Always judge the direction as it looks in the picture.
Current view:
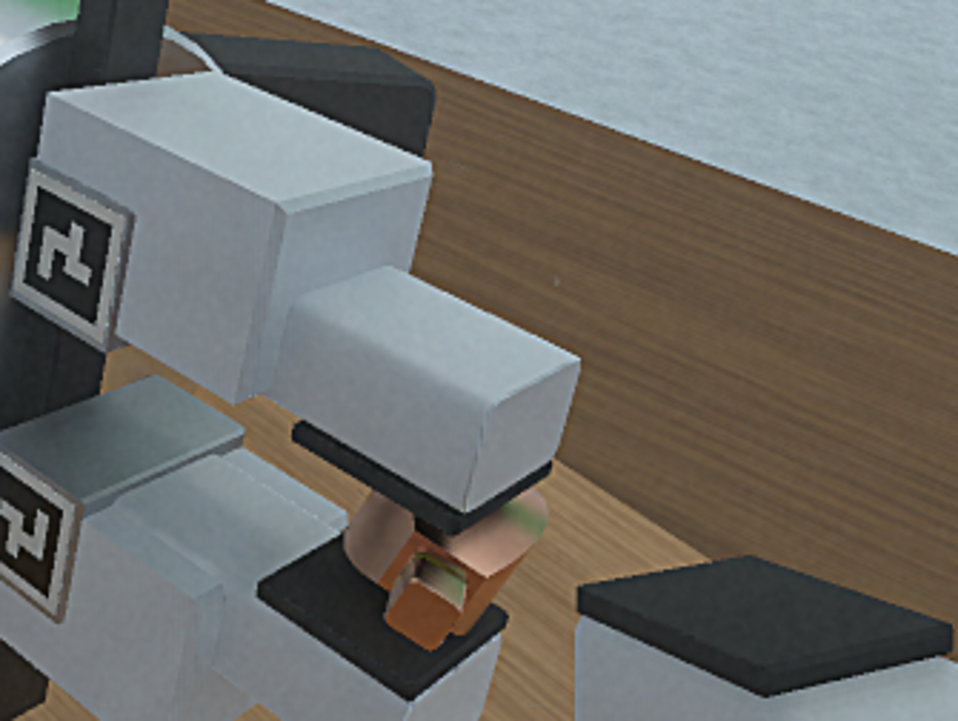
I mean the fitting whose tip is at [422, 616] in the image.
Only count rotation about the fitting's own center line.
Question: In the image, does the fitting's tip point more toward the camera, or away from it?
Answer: Toward

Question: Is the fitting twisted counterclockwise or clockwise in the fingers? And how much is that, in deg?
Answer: 18.3 degrees clockwise
